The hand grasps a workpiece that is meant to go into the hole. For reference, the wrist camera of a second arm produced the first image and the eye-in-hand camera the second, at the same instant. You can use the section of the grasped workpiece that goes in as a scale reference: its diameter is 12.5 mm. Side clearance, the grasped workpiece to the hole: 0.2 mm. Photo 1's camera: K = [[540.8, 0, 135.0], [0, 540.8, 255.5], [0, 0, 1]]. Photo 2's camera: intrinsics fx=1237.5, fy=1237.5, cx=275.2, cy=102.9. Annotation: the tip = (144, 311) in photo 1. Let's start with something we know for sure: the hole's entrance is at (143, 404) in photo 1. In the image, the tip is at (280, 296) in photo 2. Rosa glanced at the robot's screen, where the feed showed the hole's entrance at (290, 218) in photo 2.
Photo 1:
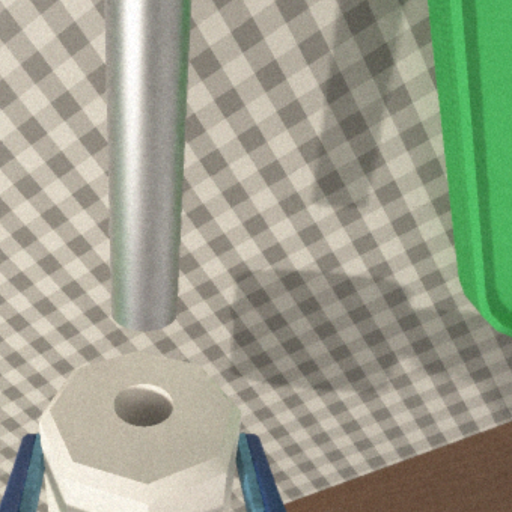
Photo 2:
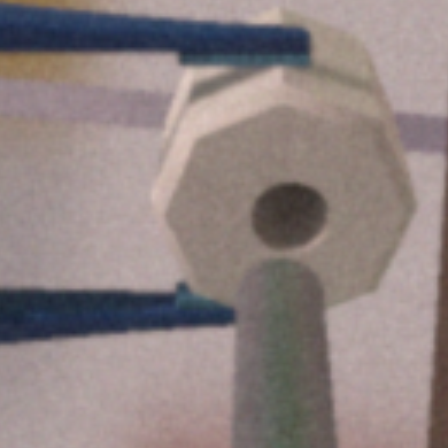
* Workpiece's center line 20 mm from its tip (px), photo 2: (282, 377)
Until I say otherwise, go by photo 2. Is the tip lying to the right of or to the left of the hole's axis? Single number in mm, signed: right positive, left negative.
-2.0
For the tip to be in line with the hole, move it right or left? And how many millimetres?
2.0 mm right
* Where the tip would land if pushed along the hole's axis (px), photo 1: (142, 410)
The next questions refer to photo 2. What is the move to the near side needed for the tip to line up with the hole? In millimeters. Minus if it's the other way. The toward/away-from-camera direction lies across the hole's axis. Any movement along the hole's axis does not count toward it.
-0.3
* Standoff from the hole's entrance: 25.1 mm
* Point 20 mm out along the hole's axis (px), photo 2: (293, 280)
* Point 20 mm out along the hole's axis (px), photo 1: (144, 327)
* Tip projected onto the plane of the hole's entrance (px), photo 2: (278, 216)
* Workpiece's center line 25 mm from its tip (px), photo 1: (145, 187)
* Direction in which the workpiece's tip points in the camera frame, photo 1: [0.00, 0.88, 0.47]
